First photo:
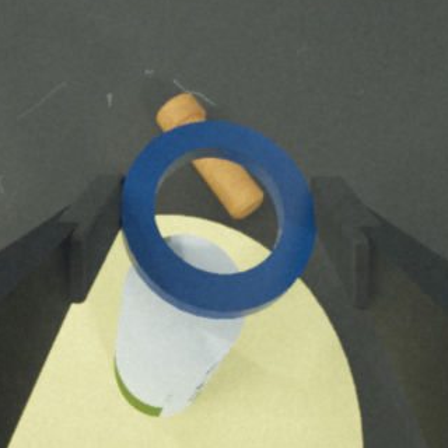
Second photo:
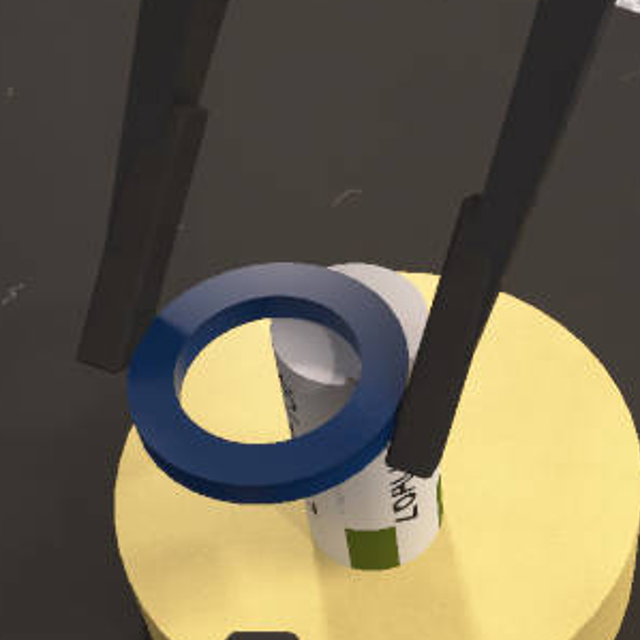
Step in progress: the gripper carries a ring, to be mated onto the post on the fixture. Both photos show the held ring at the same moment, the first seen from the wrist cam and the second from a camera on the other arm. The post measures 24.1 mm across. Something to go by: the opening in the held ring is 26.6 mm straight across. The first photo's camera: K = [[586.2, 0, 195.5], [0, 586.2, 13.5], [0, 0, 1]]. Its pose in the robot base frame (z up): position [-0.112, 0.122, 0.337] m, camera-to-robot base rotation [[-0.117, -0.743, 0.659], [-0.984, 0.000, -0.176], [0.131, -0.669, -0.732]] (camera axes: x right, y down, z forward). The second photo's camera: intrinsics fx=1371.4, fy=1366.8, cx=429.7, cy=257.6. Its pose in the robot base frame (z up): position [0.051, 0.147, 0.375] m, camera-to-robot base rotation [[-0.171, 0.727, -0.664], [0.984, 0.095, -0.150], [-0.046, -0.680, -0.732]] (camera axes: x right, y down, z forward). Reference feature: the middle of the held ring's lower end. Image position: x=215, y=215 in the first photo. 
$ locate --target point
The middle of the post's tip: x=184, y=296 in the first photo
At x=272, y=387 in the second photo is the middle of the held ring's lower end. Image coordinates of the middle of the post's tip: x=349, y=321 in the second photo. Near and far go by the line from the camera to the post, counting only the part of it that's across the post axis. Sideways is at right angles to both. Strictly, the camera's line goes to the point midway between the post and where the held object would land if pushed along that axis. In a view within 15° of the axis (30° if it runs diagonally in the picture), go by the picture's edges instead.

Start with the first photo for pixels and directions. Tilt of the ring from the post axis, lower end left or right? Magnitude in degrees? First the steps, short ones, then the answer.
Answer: Lower end at x=215, y=215
10 mm back along its center line: x=223, y=194
If it were straight, that would be at x=223, y=194
The difference has a component of 0.0 px left
At about 5.15 px/mm, that's 0.0 / 5.15 = 0.0 mm
Its top leans asin(0.0 / 10) = 0° that way
Answer: 0 deg
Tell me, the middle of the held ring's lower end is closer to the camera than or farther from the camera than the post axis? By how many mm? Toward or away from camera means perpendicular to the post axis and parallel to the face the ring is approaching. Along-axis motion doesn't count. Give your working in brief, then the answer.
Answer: The first photo: lower end at x=215, y=215, post at x=184, y=296
The second photo: lower end at x=272, y=387, post at x=349, y=321
Let g be the gap along the axis, d the offset away from the first photo's camera, and s the offset to the right in the first photo
s ≈ 0.2 mm
In the first photo it looks 16.4 mm out along the axis: 0.31 g + 0.95 d = 16.4
In the second photo it looks -7.9 mm out along the axis: 0.65 g - 0.53 d + 0.54 s = -7.9
Solving: g = 1.4 mm, d = 16.8 mm
Answer: farther, 16.8 mm
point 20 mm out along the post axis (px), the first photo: x=199, y=258
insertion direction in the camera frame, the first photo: [-0.13, 0.67, 0.73]
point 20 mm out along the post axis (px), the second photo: x=336, y=230
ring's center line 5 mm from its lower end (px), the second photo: x=268, y=366
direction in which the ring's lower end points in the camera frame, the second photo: [0.05, 0.68, 0.73]
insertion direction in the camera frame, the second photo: [0.05, 0.68, 0.73]
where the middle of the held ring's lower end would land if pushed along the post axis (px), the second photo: x=274, y=393
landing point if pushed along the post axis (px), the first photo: x=214, y=218
